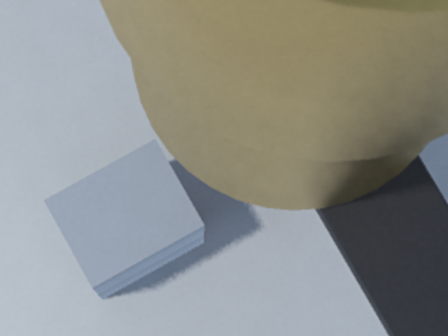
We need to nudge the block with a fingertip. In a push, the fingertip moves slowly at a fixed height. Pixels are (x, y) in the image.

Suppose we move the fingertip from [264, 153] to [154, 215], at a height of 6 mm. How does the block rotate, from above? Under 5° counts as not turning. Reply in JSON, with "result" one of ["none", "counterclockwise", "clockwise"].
{"result": "none"}
